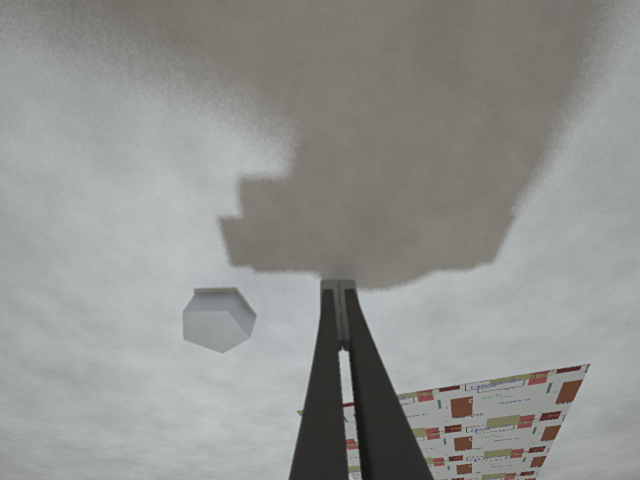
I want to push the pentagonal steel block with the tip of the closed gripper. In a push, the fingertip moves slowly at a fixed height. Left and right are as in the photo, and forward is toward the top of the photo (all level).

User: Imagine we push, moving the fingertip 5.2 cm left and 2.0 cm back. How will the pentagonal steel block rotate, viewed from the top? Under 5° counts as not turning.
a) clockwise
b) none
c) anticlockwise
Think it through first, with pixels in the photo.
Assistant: The push goes from [337, 285] to [237, 313].
In the photo, it goes mostly left.
The center of mass is at [218, 321]. Projected to the push's height, it's at [220, 317].
The push's line passes through the center of mass.
Pushing left, through the center of mass, slides it with almost no turn.
Answer: b
